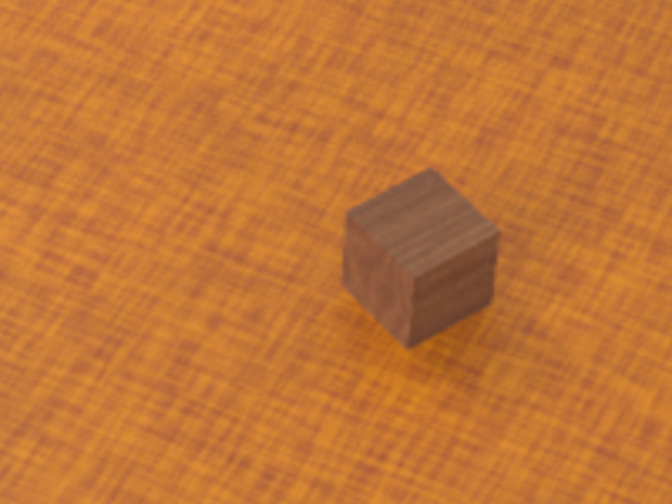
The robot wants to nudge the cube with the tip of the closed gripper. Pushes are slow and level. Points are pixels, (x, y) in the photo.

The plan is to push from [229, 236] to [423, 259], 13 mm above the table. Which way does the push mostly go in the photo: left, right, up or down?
right

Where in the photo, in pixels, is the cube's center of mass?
[419, 258]

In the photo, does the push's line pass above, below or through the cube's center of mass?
Through it

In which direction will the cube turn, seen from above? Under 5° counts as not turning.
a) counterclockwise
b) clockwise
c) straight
c
